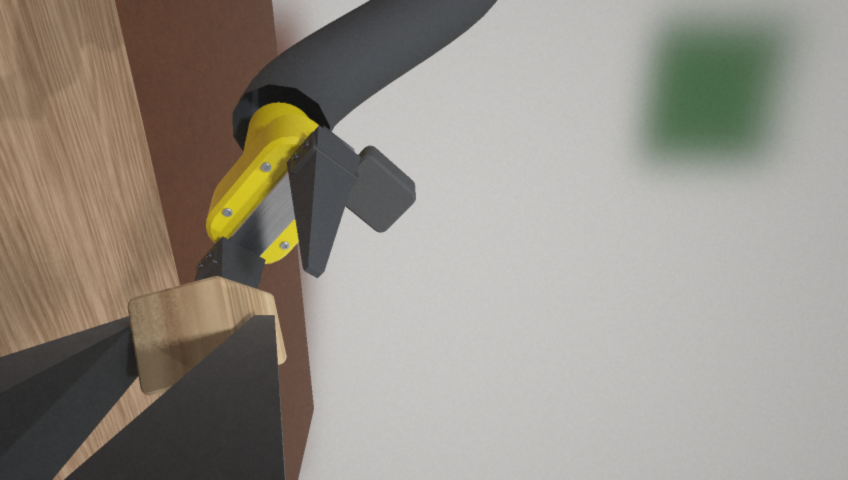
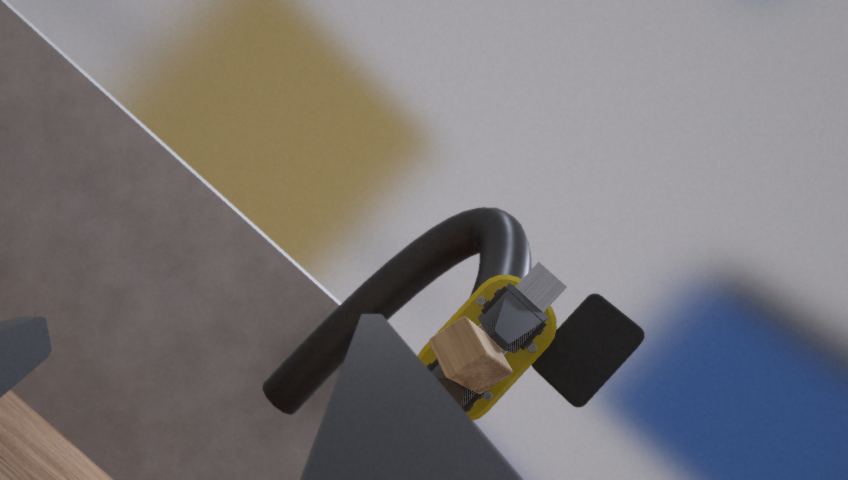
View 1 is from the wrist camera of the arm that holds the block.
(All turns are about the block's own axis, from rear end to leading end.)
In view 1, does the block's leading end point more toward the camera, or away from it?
away
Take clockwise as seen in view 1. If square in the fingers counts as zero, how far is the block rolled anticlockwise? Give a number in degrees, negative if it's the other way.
14.7
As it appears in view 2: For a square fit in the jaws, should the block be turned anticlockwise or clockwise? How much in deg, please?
anticlockwise, 14.7 degrees
